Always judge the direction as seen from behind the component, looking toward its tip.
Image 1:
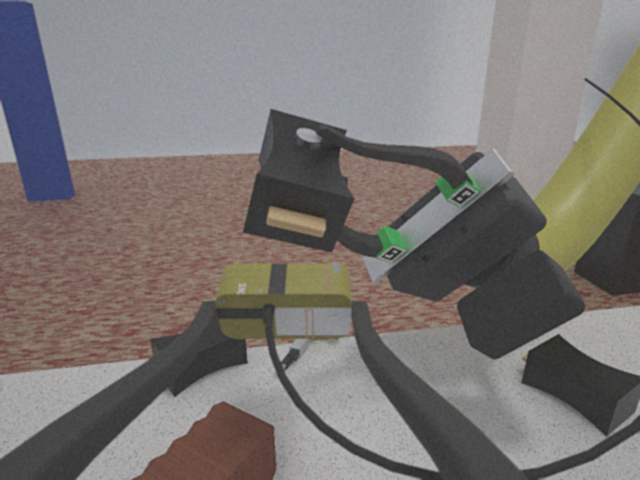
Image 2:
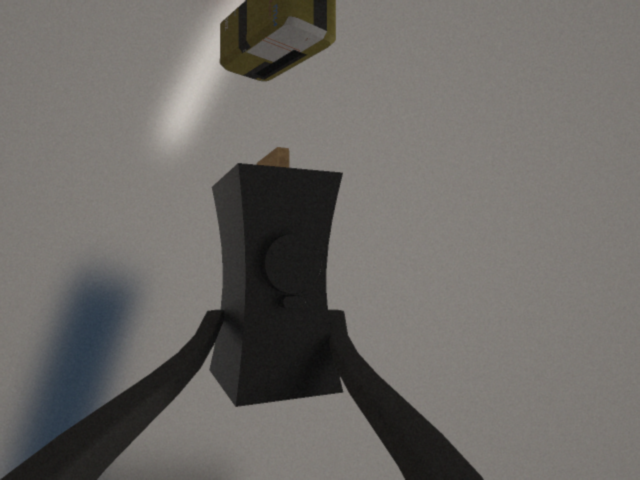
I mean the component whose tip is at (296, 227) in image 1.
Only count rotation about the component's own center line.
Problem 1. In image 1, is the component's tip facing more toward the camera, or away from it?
toward

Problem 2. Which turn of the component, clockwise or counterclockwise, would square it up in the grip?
counterclockwise
